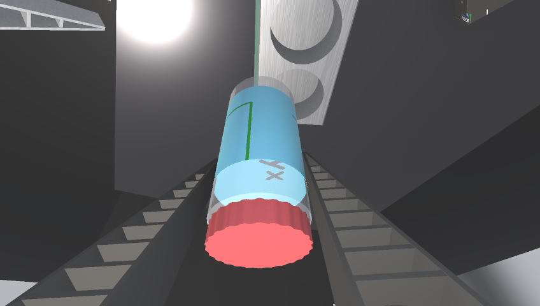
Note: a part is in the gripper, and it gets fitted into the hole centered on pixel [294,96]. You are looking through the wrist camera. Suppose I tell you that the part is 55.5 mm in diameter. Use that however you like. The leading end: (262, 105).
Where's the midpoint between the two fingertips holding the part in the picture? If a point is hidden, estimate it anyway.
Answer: (261, 160)

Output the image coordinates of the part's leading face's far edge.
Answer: (265, 128)

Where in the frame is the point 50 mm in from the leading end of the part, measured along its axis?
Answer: (261, 144)

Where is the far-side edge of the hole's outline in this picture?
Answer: (295, 120)

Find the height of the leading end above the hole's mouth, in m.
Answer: 0.0342 m

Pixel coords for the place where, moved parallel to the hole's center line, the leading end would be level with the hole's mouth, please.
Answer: (262, 85)

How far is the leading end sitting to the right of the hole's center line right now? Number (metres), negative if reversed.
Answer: -0.0311

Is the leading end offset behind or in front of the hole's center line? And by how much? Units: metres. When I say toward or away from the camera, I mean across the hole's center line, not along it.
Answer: in front, 0.0168 m

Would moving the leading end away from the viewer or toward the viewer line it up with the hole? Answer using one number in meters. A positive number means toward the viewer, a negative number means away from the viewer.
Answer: -0.0168
